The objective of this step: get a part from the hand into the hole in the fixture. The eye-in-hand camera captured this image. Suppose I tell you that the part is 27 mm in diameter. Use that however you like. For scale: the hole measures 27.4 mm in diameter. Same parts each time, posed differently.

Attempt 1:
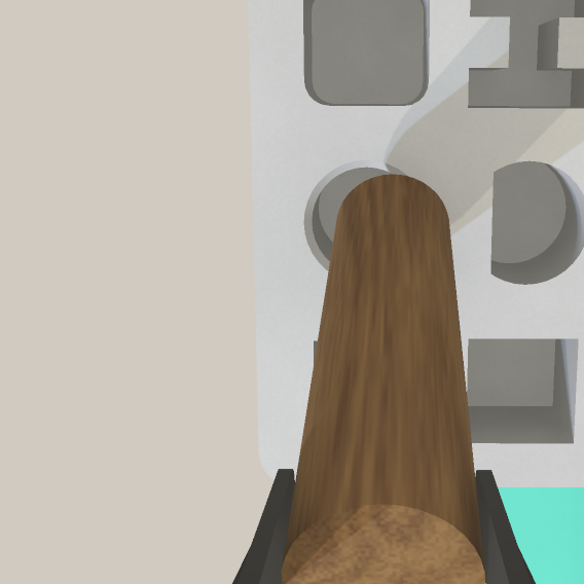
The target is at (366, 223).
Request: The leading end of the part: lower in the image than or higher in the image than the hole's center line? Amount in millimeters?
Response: 0 mm

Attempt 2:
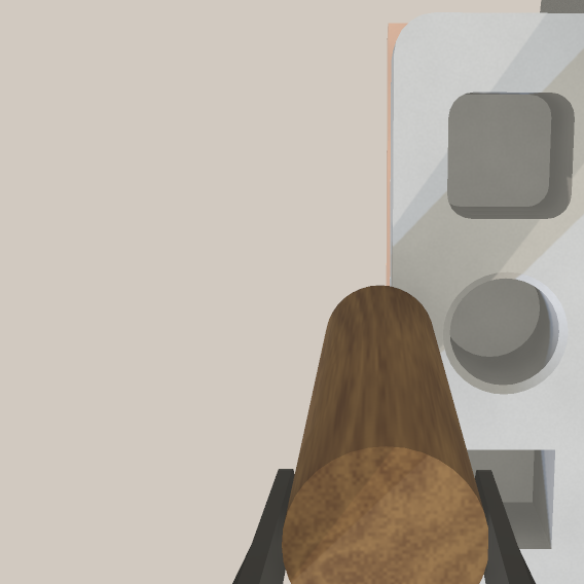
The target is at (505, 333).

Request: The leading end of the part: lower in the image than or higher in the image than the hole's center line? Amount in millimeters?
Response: Lower, 1 mm

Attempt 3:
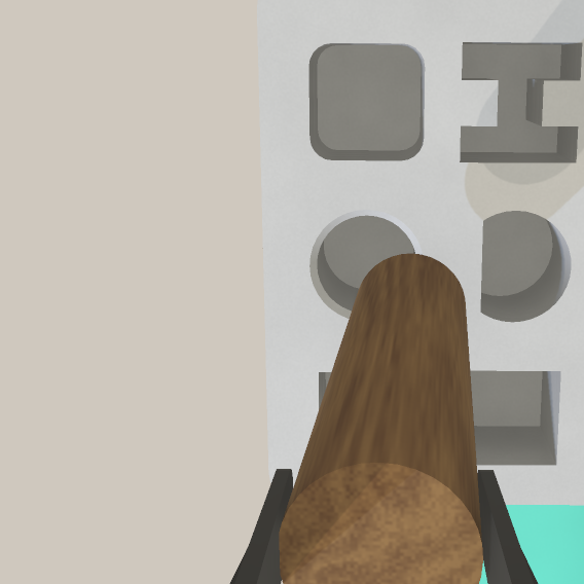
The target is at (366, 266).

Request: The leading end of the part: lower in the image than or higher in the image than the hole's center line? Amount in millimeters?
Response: Lower, 4 mm

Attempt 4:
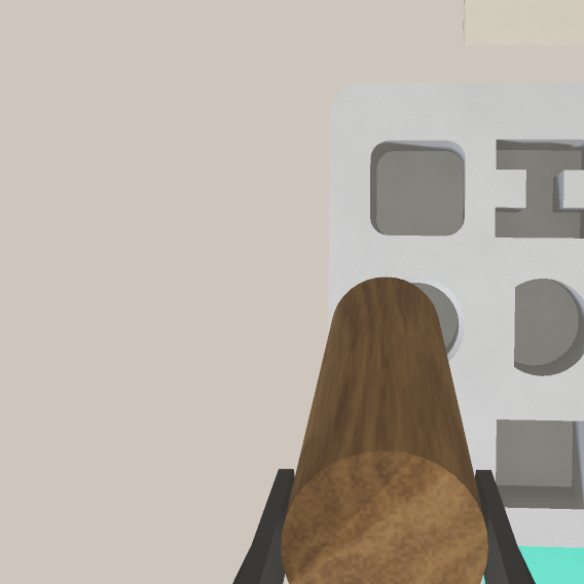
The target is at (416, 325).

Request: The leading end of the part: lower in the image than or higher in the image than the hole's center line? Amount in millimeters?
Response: Higher, 4 mm
